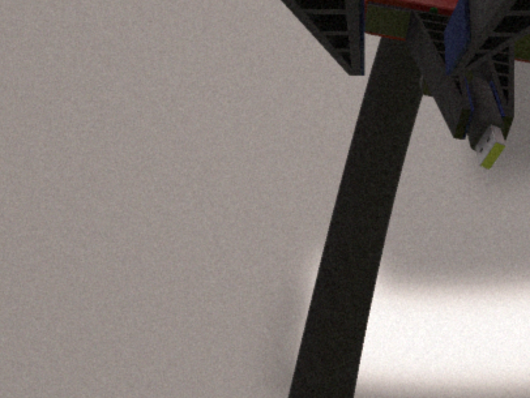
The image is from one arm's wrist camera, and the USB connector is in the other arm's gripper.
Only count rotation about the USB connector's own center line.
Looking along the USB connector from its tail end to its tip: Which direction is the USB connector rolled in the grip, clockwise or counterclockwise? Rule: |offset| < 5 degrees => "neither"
Counterclockwise

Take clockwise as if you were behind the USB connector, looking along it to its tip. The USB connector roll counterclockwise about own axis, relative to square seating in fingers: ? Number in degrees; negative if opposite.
14.1

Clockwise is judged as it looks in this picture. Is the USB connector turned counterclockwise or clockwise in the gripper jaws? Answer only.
Clockwise

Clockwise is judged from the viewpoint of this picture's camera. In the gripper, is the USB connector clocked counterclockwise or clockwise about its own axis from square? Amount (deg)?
Clockwise, 14.1 degrees
